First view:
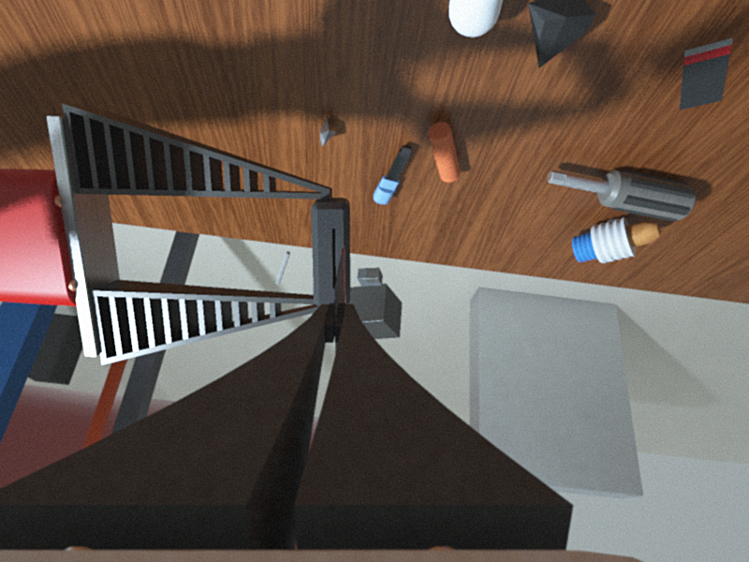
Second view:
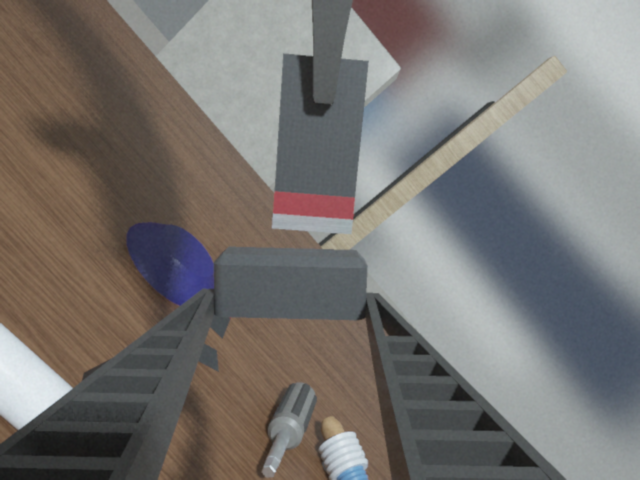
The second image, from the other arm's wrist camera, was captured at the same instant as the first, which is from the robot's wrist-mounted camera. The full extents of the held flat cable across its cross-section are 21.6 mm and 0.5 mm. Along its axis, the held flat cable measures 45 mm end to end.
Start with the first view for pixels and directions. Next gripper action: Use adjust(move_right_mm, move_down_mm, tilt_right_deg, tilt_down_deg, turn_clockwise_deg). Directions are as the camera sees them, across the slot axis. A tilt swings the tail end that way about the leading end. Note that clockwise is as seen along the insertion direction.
adjust(-3.7, -4.7, 2, -3, 1)

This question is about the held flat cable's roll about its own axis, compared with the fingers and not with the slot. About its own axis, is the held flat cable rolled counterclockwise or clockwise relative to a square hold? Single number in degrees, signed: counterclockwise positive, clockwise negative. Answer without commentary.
0

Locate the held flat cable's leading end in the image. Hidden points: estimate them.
x=344, y=274

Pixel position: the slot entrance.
x=334, y=258

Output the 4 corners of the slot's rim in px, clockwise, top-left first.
x=332, y=228, x=335, y=228, x=336, y=287, x=333, y=287

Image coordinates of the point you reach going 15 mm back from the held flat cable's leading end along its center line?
x=341, y=288

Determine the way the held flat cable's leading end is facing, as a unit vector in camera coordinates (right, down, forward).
[0.00, -0.33, 0.95]

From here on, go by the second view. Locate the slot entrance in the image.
x=293, y=250

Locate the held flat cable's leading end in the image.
x=311, y=231

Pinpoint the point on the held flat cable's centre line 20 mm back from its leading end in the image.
x=317, y=156

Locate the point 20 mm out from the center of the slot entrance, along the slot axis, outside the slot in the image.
x=295, y=175

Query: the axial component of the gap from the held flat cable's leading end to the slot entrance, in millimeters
5

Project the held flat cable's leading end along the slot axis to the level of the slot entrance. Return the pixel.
x=311, y=248

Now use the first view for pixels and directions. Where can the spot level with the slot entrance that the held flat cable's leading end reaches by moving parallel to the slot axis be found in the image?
x=344, y=271
